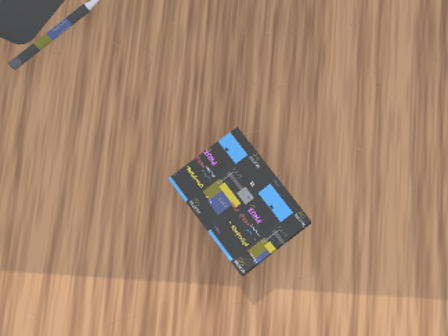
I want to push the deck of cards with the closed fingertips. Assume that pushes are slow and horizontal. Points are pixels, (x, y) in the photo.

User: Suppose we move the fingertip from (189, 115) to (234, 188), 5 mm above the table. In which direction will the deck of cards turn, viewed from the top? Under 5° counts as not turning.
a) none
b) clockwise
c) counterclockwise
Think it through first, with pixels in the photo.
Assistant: In the photo, it goes mostly down.
The center of mass is at (240, 201).
The push's line passes through the center of mass.
Pushing down, through the center of mass, slides it with almost no turn.
Answer: a
